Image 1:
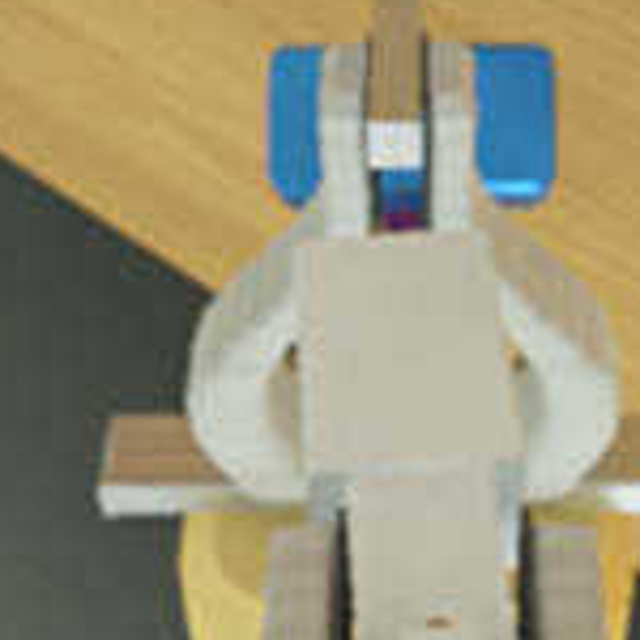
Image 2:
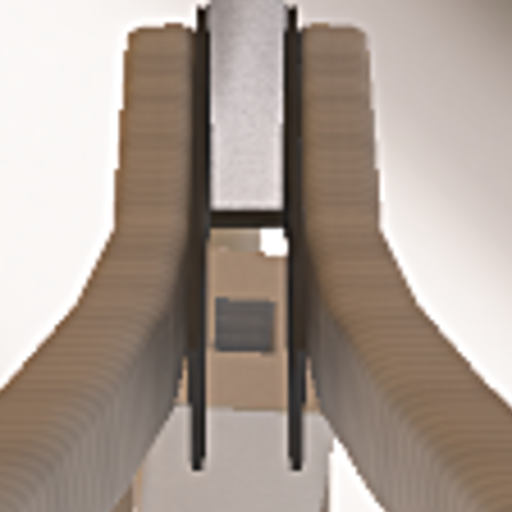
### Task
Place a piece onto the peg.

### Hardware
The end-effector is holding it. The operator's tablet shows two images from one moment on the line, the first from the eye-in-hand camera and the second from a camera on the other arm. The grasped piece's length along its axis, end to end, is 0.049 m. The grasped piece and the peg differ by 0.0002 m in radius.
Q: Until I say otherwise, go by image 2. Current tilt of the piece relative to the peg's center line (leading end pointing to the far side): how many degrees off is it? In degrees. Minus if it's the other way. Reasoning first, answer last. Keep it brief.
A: Leading end at (245, 325)
20 mm back along its center line: (225, 456)
If it were straight, that would be at (245, 428)
The difference has a component of 29.4 px to the near side
At about 10.06 px/mm, that's 29.4 / 10.06 = 2.9 mm
Its back end leans asin(2.9 / 20) = 8° that way, so its leading end points to the far side
=> 8

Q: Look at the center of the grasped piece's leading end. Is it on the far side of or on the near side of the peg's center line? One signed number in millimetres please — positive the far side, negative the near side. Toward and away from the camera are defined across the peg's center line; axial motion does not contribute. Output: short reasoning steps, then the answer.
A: Leading end at (245, 325), peg at (246, 179)
Gap along the axis ≈ 23.8 mm
Pushed straight on, it lands at (245, 175)
Its miss has a component of 3.4 px to the far side
Scale that way ≈ 10.72 px/mm
Offset = 3.4 / 10.72 = 0.3 mm
=> 0.3

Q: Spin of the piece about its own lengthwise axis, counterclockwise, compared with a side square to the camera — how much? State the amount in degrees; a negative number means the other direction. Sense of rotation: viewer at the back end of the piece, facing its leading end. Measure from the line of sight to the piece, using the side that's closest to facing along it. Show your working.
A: Across its leading end, its midline runs from (151, 320) to (338, 330)
Square to the camera, that would run from (152, 309) to (338, 340)
So it's rolled about 8° clockwise
=> -8

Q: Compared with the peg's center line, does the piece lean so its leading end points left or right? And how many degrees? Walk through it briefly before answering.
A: Leading end at (245, 325)
20 mm back along its center line: (225, 456)
If it were straight, that would be at (245, 428)
The difference has a component of 19.6 px left
At about 10.27 px/mm, that's 19.6 / 10.27 = 1.9 mm
Its back end leans asin(1.9 / 20) = 5° that way, so its leading end points right
=> Right, 5°

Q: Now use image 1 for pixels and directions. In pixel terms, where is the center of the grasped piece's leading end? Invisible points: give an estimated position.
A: (392, 296)

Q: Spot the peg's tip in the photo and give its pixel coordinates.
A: (394, 144)

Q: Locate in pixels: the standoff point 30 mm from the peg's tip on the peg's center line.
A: (389, 346)

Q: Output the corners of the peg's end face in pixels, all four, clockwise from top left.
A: (367, 123), (420, 122), (421, 165), (369, 165)

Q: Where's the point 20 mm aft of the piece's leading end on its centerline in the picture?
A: (412, 481)

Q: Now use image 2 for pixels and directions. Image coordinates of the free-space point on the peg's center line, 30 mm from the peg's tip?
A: (246, 362)

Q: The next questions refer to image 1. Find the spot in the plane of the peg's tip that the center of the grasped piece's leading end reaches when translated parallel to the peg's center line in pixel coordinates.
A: (396, 141)

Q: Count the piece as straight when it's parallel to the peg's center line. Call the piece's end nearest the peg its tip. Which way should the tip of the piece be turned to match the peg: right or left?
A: Right
